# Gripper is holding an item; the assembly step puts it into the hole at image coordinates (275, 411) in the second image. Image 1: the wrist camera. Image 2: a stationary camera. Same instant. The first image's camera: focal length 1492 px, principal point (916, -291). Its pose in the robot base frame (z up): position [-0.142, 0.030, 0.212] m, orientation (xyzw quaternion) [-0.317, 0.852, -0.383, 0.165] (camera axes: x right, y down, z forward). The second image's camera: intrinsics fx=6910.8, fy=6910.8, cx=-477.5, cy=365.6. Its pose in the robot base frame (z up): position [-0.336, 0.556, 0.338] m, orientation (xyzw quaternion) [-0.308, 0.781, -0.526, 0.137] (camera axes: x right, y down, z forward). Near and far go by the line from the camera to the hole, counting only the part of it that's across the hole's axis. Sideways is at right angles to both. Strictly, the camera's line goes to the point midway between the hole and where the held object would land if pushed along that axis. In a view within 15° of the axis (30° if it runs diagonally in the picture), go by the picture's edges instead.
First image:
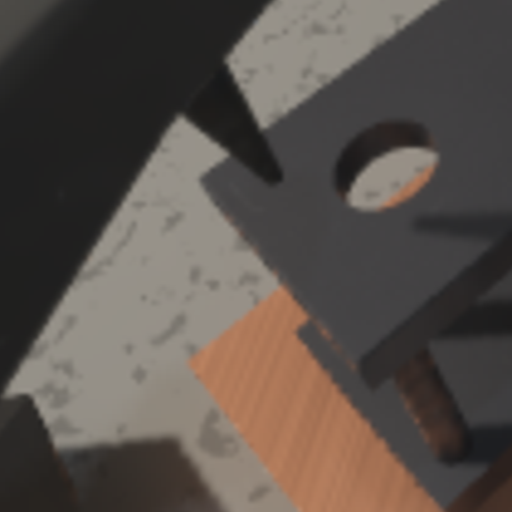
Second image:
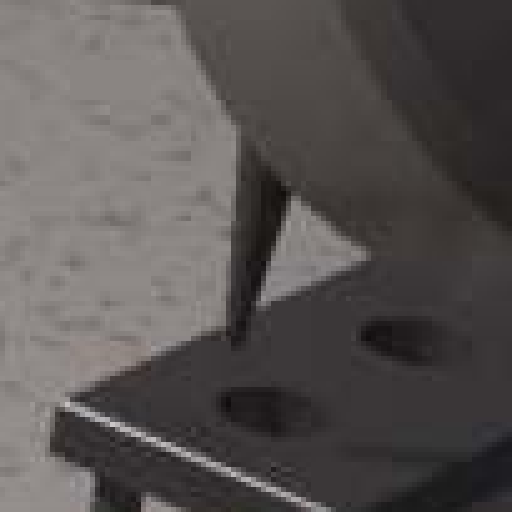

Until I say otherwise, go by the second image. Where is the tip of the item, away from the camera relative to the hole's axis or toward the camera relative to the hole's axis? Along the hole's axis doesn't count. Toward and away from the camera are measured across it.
toward
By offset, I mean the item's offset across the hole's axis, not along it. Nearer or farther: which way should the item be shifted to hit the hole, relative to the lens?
Farther
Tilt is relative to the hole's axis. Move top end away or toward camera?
away
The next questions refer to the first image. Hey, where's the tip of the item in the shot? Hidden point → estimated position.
(274, 177)
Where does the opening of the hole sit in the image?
(385, 163)
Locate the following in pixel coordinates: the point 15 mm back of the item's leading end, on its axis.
(222, 113)
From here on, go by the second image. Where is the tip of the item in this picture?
(233, 343)
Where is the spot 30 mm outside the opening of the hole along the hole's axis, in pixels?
(322, 135)
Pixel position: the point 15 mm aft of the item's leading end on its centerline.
(259, 213)
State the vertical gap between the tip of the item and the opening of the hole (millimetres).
10.6 mm
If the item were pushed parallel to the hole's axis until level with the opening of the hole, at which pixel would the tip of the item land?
(217, 441)
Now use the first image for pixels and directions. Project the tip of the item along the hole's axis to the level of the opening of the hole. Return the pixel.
(304, 229)
